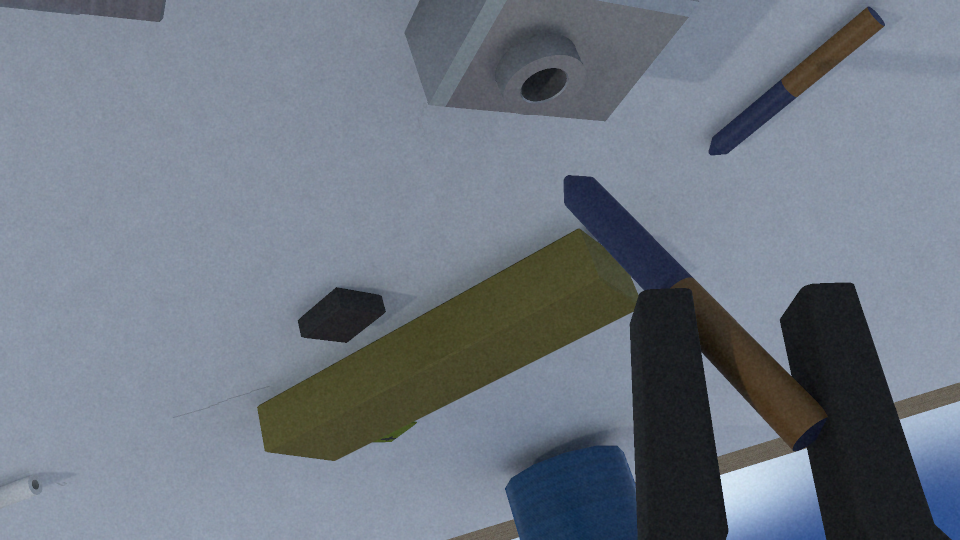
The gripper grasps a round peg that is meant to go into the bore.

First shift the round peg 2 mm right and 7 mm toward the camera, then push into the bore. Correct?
Not yet. That move goes the wrong way. Tilt the round peg's rear end 17° left and 8° away from the camera, pivoting on its tip. Move the round peg 2 mm right and 7 mm away from the camera. Then guide it straight in.
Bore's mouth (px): [544, 86]
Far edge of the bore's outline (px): [549, 99]
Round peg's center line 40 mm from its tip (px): [762, 381]
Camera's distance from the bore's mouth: 14.0 cm
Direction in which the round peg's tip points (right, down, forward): [-0.50, -0.64, 0.58]
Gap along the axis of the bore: 22 mm
